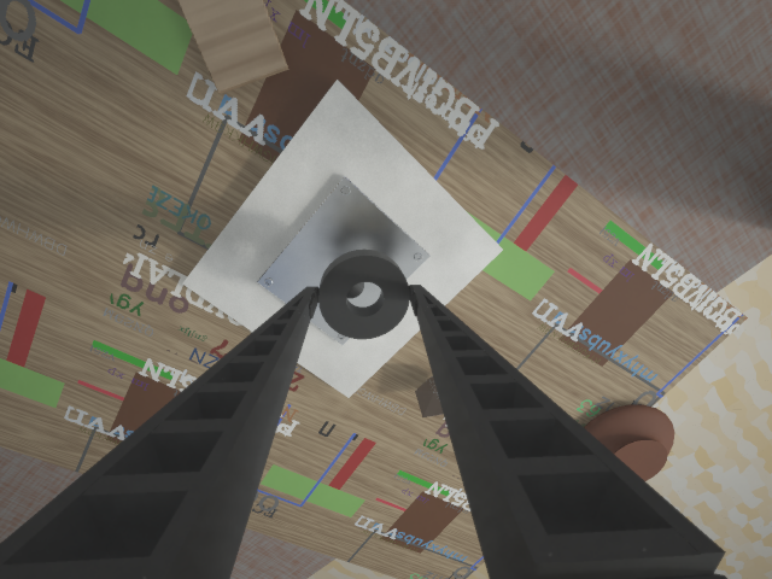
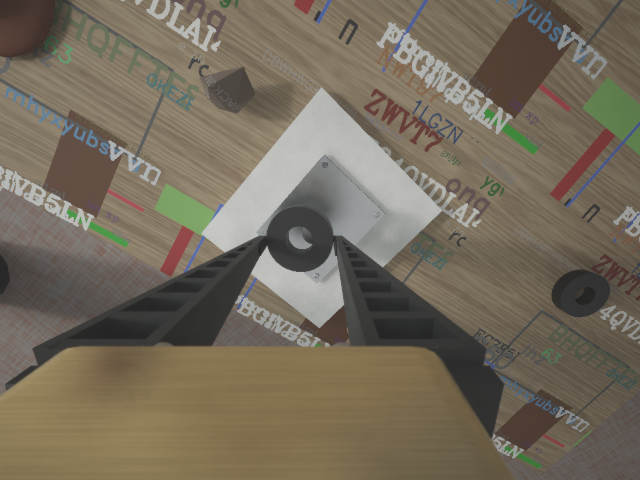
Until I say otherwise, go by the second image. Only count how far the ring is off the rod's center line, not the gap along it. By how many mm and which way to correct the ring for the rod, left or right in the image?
7.4 mm right

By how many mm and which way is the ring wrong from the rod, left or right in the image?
7.4 mm left

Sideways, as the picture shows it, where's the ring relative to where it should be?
Too far left

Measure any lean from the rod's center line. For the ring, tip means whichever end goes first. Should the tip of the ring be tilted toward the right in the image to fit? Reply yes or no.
no

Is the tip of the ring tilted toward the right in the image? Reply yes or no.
yes
